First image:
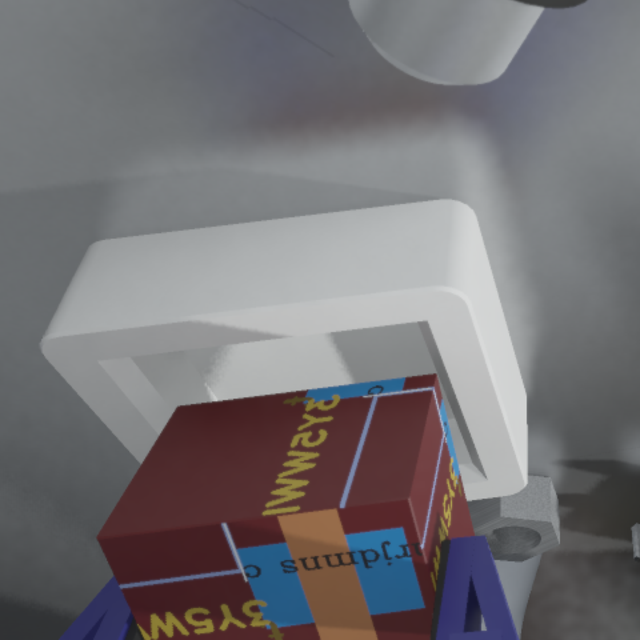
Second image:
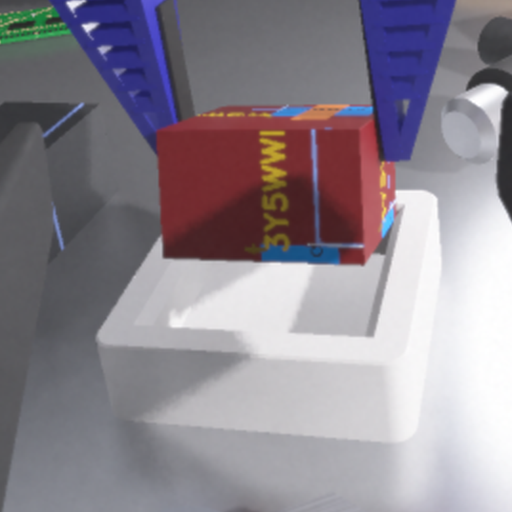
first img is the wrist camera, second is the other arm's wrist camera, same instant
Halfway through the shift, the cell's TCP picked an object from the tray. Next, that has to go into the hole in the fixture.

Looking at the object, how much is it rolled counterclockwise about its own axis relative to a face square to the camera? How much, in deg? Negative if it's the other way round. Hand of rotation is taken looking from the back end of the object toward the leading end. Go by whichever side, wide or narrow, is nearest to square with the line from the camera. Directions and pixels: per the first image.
+27
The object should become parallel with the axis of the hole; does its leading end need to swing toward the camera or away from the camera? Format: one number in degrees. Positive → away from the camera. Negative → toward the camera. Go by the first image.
-17
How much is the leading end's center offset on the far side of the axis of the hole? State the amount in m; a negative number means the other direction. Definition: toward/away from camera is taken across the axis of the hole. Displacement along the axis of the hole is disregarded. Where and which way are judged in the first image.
+0.002
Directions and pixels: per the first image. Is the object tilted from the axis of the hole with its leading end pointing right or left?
right
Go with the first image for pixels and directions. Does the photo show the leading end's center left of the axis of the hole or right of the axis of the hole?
right
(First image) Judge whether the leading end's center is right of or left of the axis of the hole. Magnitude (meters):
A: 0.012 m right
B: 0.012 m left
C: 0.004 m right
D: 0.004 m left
C
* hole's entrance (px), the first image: (315, 427)
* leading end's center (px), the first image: (338, 486)
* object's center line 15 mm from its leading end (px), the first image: (306, 585)
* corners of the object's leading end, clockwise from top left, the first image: (178, 405), (436, 372), (480, 558), (249, 588)
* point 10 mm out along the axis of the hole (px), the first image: (300, 500)
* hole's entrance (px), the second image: (279, 259)
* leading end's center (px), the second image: (287, 236)
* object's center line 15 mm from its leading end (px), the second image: (283, 146)
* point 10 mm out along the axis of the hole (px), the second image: (271, 209)
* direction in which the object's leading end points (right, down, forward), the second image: [0.04, 1.00, 0.06]
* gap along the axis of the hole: 0.007 m
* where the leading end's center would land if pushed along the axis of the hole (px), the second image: (292, 271)
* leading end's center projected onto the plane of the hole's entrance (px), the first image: (346, 437)
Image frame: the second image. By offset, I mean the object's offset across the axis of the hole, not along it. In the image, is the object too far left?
No
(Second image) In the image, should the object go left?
Yes
